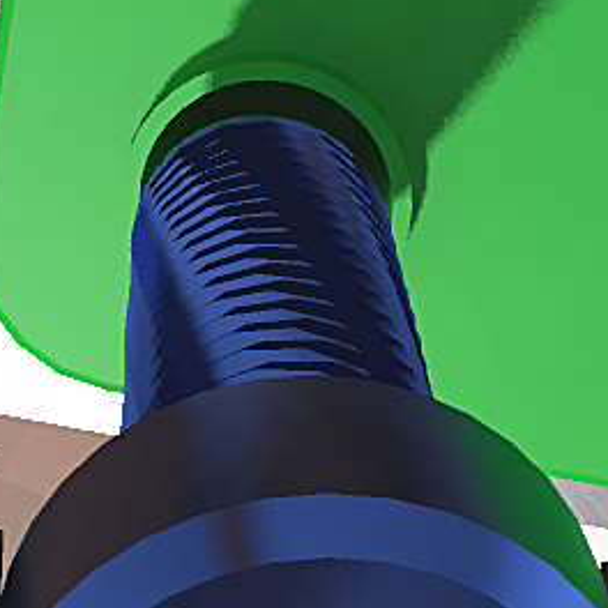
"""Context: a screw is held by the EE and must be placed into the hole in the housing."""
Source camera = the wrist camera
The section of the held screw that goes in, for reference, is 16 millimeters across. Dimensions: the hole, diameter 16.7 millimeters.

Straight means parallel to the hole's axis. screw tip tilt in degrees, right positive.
-5

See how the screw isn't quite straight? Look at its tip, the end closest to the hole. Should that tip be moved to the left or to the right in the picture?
Right

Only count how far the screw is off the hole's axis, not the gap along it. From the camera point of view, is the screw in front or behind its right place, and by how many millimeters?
In front, 1 mm

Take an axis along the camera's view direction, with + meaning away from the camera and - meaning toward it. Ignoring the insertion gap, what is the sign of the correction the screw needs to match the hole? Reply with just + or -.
+

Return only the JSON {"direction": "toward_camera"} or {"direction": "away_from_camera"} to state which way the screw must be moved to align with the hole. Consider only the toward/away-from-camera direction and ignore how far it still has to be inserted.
{"direction": "away_from_camera"}
